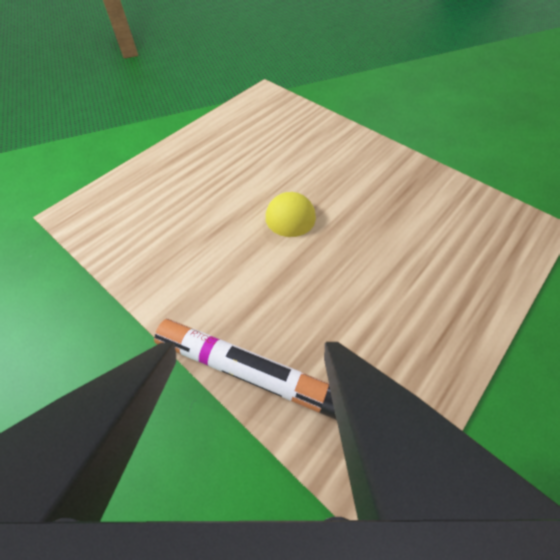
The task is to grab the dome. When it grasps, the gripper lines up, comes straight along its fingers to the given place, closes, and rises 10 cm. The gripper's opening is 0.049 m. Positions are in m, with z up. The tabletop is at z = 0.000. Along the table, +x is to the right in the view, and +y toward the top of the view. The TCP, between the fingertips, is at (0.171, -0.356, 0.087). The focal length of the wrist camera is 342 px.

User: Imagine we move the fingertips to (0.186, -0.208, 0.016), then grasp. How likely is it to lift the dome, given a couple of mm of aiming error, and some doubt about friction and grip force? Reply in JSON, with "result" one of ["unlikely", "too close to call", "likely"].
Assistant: {"result": "unlikely"}

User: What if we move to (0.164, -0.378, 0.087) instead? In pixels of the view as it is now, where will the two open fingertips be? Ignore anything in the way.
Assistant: (143, 420) and (308, 419)

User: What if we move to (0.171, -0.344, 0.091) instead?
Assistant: (178, 313) and (323, 312)

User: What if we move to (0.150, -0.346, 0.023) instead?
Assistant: (171, 375) and (268, 375)

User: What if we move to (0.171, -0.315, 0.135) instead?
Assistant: (154, 146) and (332, 145)

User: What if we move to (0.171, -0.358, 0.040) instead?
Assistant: (202, 391) and (313, 390)

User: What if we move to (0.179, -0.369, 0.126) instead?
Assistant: (157, 341) and (385, 340)

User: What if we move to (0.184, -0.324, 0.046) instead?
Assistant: (237, 316) and (339, 316)

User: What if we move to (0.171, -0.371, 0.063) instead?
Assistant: (186, 411) and (320, 410)
